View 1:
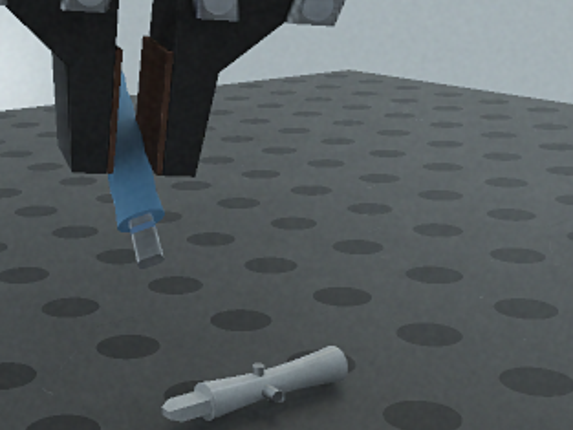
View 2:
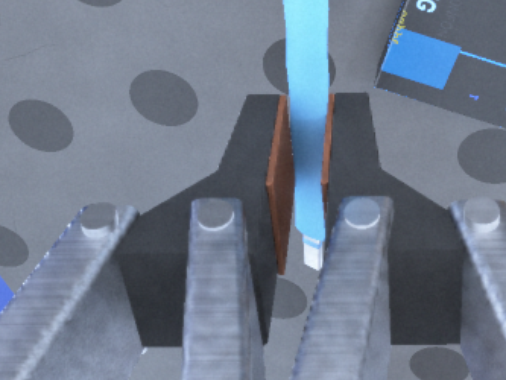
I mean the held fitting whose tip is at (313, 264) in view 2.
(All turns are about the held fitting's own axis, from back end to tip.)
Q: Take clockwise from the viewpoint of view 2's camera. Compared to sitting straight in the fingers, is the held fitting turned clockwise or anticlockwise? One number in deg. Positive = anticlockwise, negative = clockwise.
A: -26

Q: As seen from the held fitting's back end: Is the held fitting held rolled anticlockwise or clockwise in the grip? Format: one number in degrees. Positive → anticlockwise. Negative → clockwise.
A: -26

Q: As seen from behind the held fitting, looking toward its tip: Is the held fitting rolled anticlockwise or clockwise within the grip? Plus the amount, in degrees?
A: Clockwise, 26°
